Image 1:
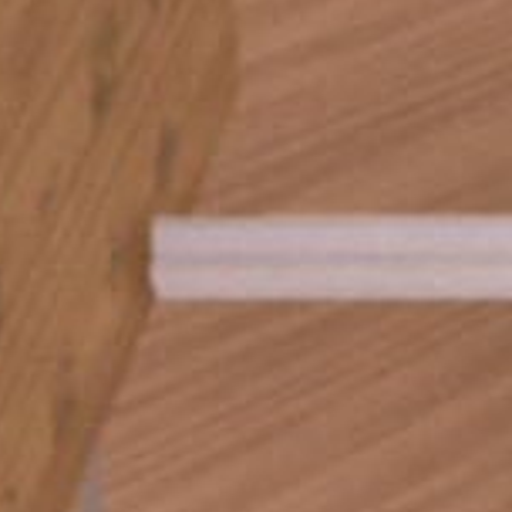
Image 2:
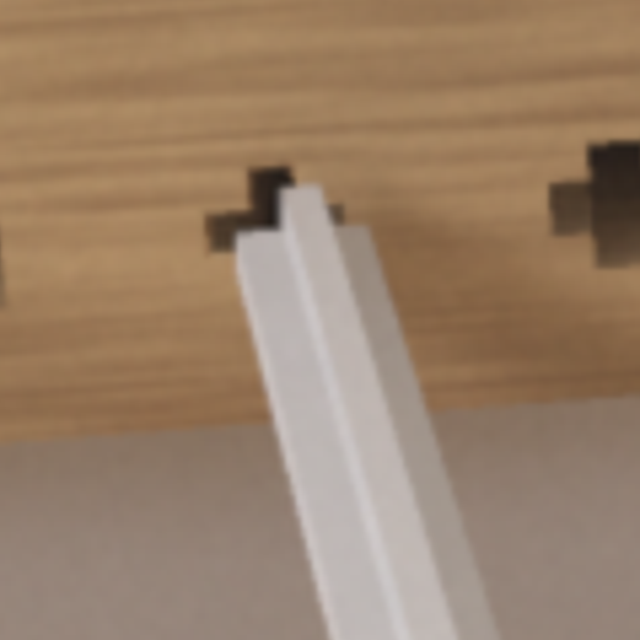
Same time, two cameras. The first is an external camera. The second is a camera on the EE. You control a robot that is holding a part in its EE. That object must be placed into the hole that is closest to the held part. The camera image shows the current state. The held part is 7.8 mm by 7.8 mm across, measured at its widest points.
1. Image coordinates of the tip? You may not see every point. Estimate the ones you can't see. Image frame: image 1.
(154, 257)

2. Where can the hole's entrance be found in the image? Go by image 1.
(116, 268)

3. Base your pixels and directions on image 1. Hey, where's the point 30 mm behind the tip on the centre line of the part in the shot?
(467, 256)

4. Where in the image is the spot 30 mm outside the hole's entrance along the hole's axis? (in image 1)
(424, 299)

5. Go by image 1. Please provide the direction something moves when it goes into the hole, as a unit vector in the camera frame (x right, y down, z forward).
[-0.95, -0.08, 0.31]

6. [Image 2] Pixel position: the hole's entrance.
(277, 230)

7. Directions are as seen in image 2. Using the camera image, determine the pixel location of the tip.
(301, 245)

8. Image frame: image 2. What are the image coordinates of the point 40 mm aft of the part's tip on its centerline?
(397, 582)

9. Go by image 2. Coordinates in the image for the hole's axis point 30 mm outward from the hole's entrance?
(258, 486)

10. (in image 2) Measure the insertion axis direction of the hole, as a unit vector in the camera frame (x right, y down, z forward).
[-0.04, -0.46, 0.89]

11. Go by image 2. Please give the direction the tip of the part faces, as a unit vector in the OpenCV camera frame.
[-0.19, -0.43, 0.88]

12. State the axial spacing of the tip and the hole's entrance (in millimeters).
3.4 mm

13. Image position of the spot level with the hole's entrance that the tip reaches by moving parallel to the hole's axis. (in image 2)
(303, 218)

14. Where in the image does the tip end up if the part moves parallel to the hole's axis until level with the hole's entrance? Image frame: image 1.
(120, 254)

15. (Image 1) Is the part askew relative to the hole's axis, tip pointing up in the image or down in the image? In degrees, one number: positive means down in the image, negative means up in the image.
6

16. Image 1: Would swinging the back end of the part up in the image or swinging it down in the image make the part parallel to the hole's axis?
down

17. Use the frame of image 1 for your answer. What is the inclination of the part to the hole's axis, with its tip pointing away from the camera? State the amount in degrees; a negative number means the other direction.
-7

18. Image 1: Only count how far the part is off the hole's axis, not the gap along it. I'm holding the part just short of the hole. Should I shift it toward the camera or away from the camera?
I should shift it toward the camera.

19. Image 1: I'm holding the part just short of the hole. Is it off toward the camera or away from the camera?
It's off away from the camera.

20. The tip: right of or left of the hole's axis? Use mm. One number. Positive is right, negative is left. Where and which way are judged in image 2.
1.5

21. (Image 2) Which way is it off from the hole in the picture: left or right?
Right
